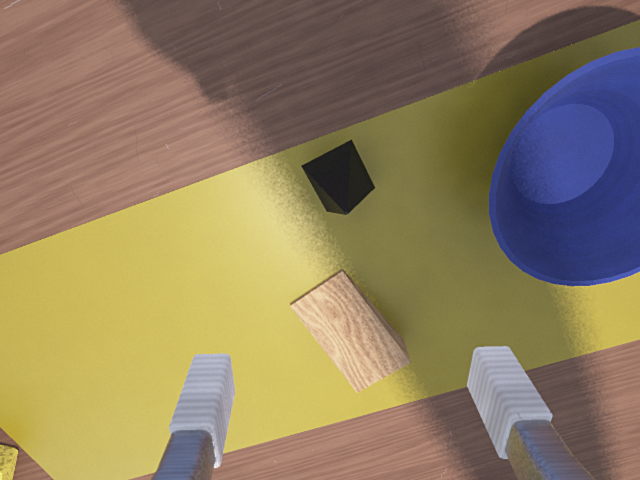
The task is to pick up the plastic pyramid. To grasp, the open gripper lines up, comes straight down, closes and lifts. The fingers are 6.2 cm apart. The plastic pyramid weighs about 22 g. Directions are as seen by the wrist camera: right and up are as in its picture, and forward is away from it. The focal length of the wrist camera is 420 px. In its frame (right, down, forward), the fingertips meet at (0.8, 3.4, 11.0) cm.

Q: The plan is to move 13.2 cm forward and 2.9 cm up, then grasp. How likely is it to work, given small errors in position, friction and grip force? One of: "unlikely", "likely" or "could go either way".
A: unlikely

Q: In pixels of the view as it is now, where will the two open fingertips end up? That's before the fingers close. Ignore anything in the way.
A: (280, 250) and (388, 248)

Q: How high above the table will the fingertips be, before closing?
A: 3.7 cm

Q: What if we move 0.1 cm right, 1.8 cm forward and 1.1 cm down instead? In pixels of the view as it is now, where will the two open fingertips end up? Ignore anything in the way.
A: (248, 390) and (451, 384)

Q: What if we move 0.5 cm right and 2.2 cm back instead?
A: (234, 406) and (527, 397)

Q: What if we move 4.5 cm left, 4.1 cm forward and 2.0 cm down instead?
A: (130, 393) and (304, 389)

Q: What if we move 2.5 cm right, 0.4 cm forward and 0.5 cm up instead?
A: (328, 349) and (555, 343)

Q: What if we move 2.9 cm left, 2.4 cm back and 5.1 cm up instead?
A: (66, 158) and (369, 153)

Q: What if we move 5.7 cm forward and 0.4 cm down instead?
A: (263, 337) and (418, 333)

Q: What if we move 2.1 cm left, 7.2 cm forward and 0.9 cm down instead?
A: (219, 341) and (362, 337)
